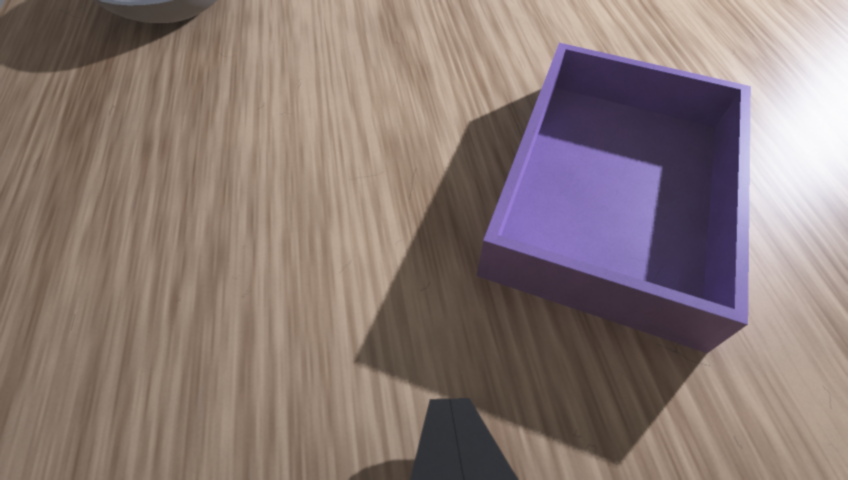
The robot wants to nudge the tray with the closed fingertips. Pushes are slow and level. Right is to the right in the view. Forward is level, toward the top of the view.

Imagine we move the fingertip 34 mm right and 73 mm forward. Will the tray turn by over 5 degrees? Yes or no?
Yes

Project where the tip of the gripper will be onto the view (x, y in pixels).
(529, 219)

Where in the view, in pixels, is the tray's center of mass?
(618, 181)

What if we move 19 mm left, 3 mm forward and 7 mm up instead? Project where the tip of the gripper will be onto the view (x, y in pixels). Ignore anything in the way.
(385, 391)
